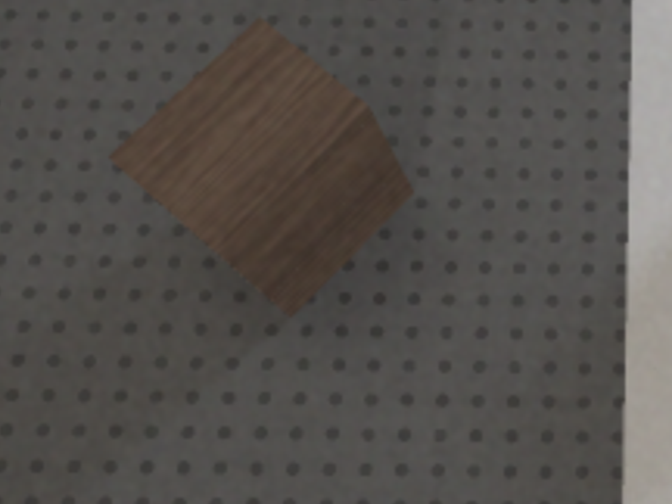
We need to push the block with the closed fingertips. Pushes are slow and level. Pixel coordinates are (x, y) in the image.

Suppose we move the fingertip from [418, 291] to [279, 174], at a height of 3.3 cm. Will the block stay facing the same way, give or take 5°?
Yes.
